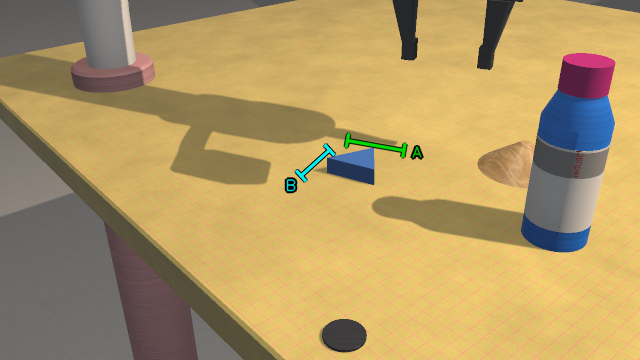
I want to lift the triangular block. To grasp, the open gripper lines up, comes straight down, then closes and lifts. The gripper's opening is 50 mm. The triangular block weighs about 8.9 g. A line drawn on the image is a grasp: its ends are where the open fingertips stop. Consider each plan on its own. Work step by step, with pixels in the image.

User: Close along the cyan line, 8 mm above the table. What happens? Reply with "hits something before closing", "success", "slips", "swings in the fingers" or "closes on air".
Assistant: Open fingertips: (301, 175) and (329, 150)
Way in: clear.
Between the pads: nothing. They close 6 mm to the side of it.
Answer: closes on air

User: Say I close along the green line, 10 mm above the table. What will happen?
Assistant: Open fingertips: (347, 140) and (403, 150)
Way in: clear.
Between the pads: nothing. They close 8 mm to the side of it.
Answer: The fingers miss it, and close on air.
